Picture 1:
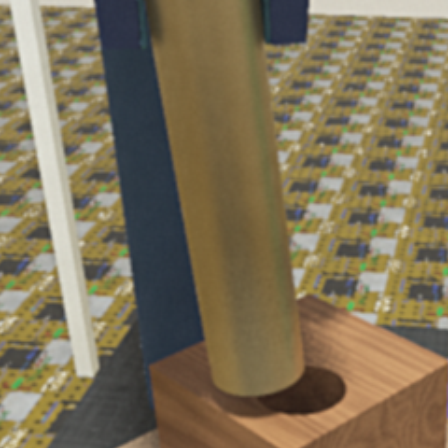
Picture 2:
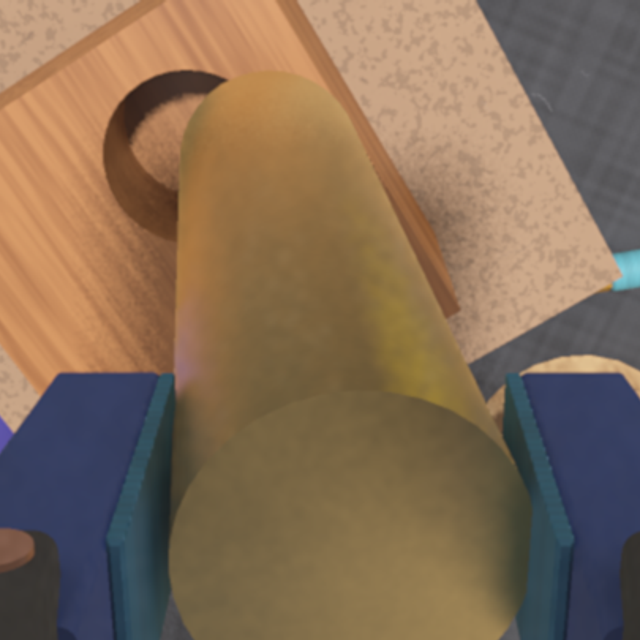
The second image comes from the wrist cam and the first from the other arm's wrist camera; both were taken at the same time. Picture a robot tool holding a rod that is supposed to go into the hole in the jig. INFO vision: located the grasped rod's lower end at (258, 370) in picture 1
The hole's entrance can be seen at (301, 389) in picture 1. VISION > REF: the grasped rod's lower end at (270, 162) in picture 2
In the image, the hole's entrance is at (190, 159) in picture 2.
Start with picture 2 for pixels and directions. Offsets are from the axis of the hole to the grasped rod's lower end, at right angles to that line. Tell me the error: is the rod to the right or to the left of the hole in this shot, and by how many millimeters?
To the right, 12.4 millimeters
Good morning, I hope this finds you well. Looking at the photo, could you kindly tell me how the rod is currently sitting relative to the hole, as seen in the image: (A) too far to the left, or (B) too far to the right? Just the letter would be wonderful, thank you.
B
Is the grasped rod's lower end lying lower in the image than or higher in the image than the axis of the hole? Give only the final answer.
Higher
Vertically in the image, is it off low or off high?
High
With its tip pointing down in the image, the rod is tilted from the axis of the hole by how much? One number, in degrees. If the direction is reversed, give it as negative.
-1
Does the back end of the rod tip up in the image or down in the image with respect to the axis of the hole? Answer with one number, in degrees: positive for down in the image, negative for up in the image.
1
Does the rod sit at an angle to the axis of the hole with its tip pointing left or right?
Left
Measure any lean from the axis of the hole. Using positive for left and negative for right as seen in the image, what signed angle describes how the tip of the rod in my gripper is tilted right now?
4°
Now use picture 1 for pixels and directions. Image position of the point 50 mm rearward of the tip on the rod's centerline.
(234, 208)
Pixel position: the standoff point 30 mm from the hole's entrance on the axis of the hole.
(297, 300)
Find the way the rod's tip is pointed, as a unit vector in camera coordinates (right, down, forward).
[0.07, 0.86, 0.51]
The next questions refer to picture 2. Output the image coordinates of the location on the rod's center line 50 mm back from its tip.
(293, 272)
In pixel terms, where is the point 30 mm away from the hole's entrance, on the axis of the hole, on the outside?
(175, 211)
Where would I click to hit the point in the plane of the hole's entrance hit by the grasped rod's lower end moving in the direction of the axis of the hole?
(271, 147)
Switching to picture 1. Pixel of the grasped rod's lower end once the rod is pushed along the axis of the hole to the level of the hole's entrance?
(260, 398)
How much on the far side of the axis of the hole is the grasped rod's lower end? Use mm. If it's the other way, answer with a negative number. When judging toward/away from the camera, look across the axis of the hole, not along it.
-3.4
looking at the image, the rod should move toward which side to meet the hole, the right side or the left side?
the right side
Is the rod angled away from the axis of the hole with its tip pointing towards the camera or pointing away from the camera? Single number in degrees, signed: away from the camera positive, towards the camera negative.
0
